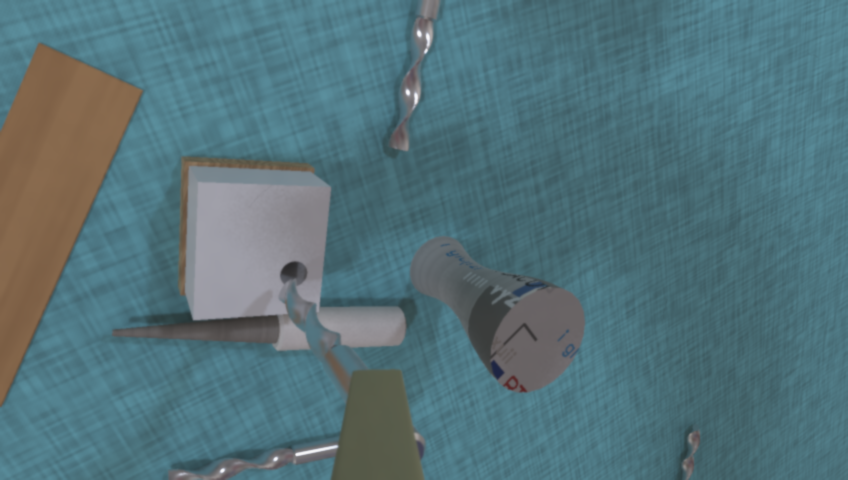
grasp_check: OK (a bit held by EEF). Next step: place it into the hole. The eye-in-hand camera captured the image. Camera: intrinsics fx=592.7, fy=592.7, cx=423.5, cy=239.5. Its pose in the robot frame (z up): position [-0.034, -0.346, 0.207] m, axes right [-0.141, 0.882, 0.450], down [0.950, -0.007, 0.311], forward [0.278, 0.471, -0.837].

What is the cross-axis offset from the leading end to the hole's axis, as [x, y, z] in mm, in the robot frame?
[-0.1, 5.1, 0.0]

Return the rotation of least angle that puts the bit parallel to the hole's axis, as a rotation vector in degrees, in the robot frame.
[0, 2, 0]

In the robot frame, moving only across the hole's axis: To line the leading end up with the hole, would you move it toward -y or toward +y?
+y

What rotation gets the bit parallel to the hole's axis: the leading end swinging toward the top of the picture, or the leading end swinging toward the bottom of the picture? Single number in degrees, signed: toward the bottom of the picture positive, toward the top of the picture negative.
-2

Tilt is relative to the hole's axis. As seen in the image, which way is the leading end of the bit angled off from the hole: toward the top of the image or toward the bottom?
bottom

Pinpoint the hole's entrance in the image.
[293, 274]

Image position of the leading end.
[287, 289]

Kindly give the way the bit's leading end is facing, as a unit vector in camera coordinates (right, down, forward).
[-0.45, -0.28, 0.85]

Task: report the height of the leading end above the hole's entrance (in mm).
12.0

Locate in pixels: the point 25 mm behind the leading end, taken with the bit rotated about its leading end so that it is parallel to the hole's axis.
[311, 325]

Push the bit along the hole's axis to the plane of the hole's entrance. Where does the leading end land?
[278, 275]

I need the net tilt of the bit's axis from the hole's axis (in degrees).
2
